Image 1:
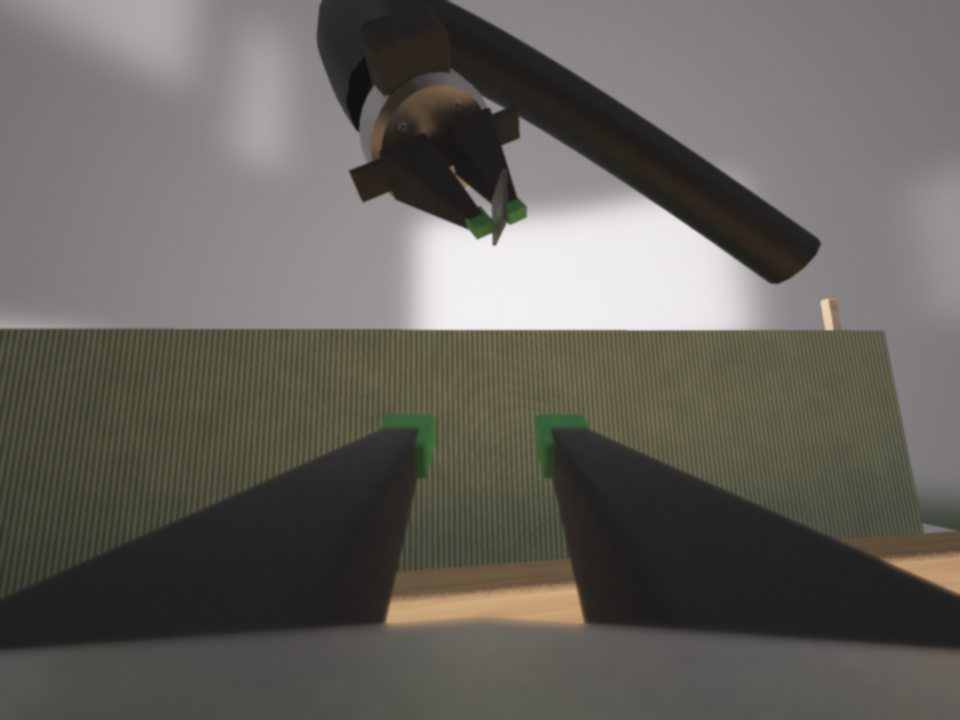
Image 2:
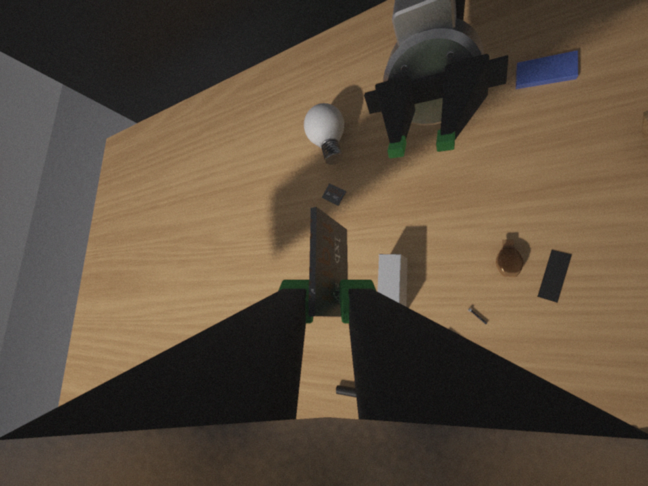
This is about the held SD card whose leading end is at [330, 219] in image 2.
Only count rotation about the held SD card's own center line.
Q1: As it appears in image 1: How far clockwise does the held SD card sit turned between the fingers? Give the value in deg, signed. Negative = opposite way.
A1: 27
